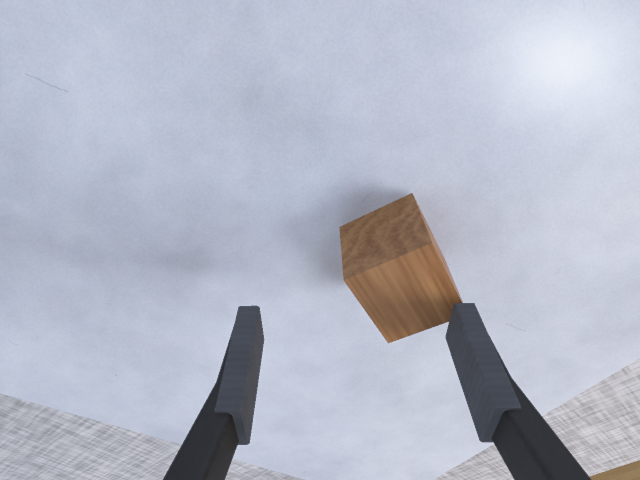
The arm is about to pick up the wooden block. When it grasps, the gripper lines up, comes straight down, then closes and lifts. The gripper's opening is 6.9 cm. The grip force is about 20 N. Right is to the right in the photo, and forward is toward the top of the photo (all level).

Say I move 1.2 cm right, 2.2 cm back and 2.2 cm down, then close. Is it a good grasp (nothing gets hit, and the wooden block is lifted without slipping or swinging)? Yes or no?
No

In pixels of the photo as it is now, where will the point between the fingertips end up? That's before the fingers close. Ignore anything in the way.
(376, 319)

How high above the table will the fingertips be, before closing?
1.3 cm
